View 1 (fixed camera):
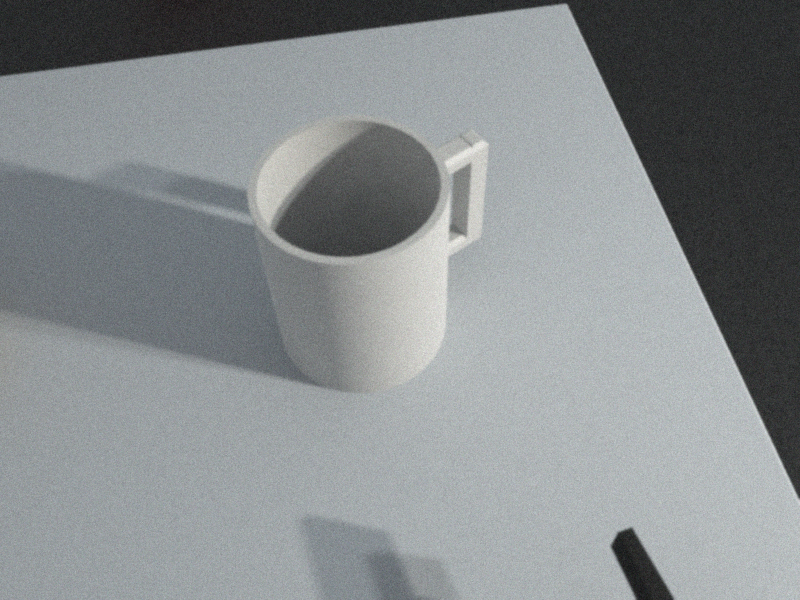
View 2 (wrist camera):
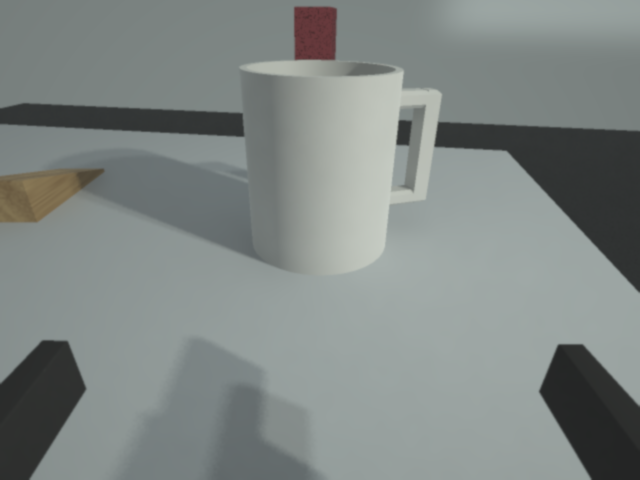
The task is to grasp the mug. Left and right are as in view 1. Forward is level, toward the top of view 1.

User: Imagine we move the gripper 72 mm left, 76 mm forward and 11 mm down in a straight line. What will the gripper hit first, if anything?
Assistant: Nothing
